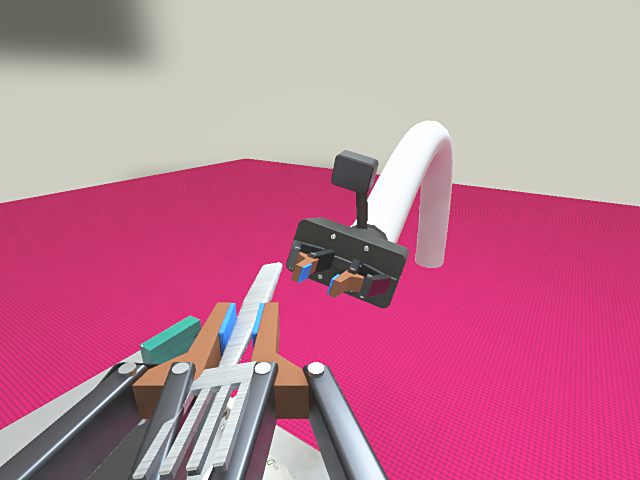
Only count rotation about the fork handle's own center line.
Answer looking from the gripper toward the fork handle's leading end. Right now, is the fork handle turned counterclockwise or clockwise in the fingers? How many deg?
Counterclockwise, 10°
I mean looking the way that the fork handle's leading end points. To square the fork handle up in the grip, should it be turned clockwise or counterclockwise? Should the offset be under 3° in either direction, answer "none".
Clockwise
